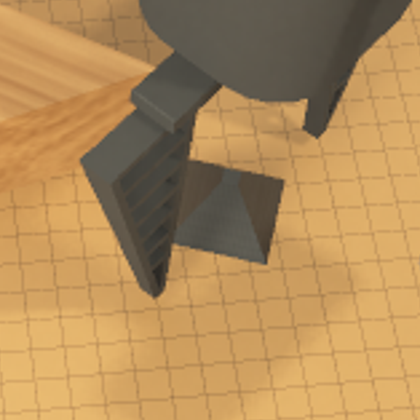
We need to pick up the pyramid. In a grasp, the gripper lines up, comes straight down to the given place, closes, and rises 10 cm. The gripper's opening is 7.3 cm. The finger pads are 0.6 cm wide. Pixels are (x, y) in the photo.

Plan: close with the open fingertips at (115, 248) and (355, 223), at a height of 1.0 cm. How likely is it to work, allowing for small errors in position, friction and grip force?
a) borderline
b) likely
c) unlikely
c
